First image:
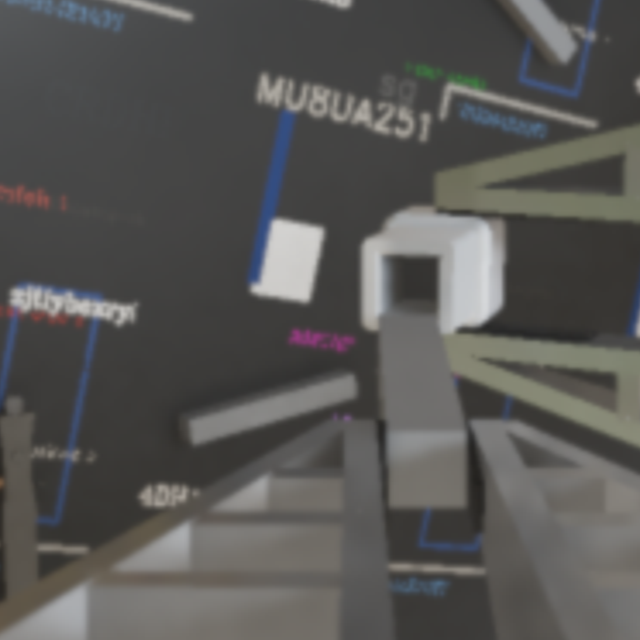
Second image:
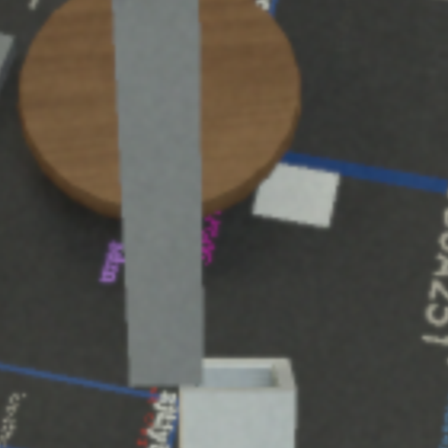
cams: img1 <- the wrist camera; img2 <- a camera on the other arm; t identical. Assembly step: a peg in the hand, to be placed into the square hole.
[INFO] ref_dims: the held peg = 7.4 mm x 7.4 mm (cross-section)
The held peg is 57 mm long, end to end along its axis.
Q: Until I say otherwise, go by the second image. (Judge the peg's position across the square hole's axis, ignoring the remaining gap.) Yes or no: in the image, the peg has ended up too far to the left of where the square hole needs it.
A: Yes
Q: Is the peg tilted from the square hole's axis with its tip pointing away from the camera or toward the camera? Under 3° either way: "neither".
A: away
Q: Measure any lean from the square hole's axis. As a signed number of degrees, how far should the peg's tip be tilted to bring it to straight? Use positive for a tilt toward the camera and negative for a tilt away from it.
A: +17°
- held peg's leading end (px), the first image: [407, 343]
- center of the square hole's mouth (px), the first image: [407, 286]
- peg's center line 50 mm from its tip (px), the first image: [423, 449]
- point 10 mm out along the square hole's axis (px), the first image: [386, 299]
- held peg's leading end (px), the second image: [166, 365]
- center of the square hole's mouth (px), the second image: [235, 374]
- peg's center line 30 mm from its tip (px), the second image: [158, 92]
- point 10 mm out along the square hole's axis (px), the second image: [236, 280]
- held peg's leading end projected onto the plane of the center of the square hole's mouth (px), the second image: [167, 376]
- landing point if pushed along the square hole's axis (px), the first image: [409, 341]
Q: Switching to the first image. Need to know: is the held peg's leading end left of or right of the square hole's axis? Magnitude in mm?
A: 0 mm
